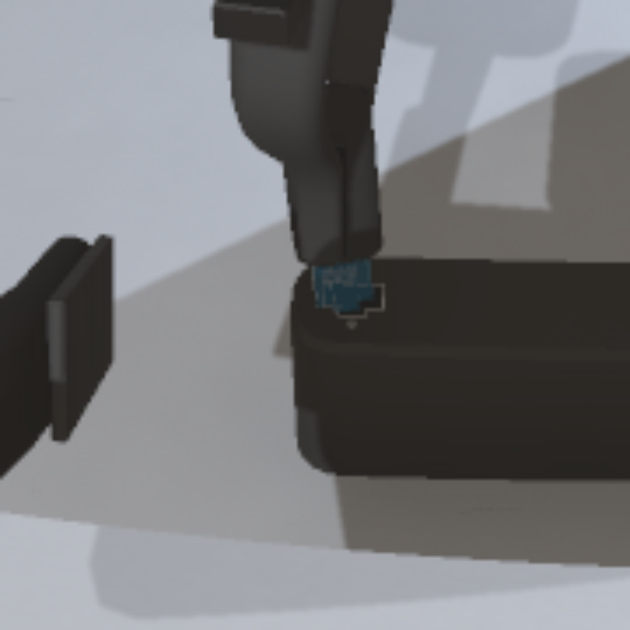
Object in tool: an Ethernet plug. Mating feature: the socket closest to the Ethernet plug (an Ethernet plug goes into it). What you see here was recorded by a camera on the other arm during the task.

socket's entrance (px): [353, 296]
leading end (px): [343, 293]
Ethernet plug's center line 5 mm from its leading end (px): [341, 276]
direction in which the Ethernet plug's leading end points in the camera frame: [0.06, 0.76, 0.64]
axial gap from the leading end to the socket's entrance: 0.6 mm
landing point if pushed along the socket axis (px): [343, 295]
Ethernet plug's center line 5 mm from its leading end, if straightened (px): [342, 275]
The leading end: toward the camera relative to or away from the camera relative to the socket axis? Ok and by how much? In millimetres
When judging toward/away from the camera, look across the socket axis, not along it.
away, 0.3 mm
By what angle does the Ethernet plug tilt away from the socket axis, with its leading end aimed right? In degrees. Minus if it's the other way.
4
